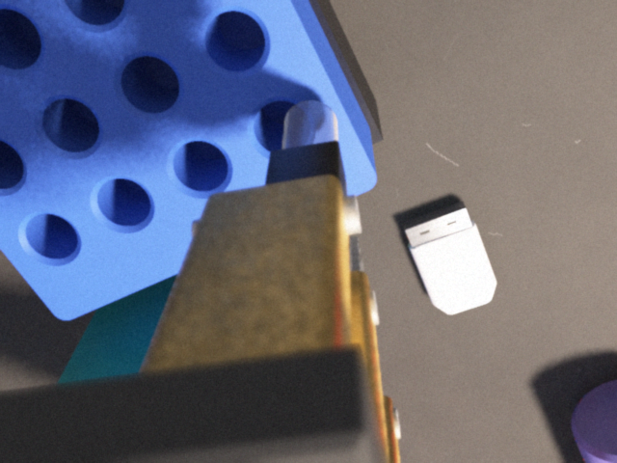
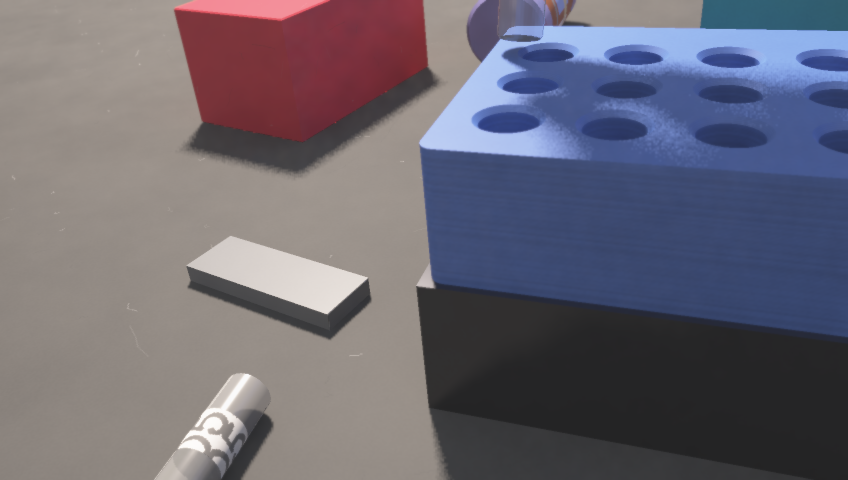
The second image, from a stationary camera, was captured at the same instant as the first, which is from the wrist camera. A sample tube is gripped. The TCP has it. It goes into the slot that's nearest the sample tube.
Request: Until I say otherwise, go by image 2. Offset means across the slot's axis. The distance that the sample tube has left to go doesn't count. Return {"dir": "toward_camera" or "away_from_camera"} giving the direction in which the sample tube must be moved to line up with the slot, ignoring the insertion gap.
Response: {"dir": "toward_camera"}
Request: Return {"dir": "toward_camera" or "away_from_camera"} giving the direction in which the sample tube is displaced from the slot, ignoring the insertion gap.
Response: {"dir": "away_from_camera"}
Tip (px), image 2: (519, 38)
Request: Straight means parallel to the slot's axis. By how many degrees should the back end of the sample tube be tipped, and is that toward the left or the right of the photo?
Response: 4°, toward the left.
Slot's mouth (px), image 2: (548, 51)
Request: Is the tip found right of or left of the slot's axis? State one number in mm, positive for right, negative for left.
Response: -7.5
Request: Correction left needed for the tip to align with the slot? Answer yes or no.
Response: No
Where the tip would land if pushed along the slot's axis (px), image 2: (520, 50)
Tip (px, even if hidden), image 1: (310, 122)
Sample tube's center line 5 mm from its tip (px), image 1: (310, 133)
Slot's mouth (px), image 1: (281, 130)
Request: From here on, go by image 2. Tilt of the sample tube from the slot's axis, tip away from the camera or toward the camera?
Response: Toward
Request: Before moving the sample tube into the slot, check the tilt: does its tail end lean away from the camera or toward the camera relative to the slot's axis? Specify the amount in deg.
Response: Away, 7°
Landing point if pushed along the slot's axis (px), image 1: (311, 117)
